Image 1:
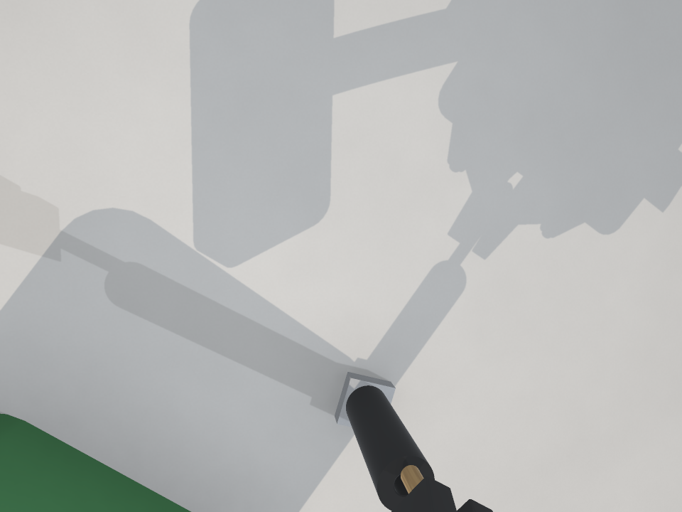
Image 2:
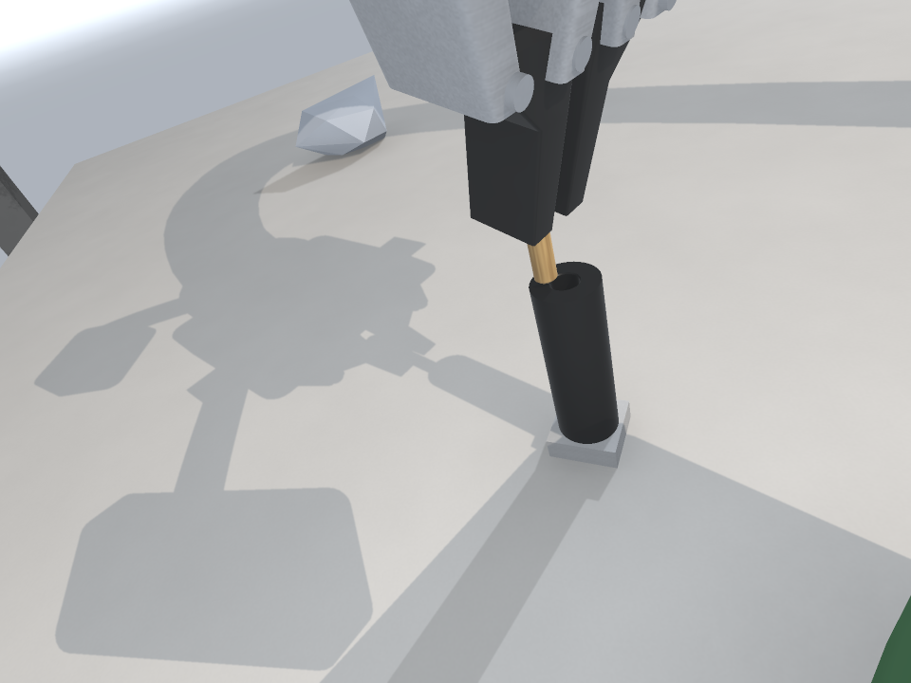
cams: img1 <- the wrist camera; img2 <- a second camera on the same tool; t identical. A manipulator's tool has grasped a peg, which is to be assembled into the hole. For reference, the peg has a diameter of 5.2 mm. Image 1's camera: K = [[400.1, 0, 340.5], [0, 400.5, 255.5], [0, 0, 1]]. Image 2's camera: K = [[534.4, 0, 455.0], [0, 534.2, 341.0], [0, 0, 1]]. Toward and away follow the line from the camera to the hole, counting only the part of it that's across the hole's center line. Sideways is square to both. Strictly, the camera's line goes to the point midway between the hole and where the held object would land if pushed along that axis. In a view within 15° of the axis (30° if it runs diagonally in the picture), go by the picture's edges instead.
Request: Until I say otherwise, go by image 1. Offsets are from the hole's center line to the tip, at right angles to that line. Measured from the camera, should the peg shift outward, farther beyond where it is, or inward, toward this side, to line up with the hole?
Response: Outward
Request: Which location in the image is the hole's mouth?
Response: (406, 484)
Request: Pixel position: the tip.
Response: (409, 472)
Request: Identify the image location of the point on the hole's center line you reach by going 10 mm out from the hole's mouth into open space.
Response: (419, 511)
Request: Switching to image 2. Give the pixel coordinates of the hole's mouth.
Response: (564, 281)
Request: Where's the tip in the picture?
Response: (546, 278)
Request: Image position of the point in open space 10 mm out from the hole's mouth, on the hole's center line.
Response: (558, 241)
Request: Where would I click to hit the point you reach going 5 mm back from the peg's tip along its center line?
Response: (542, 259)
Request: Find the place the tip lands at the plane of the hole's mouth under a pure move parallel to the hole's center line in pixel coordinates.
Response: (547, 282)
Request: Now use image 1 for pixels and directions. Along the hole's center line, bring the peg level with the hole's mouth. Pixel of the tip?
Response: (407, 470)
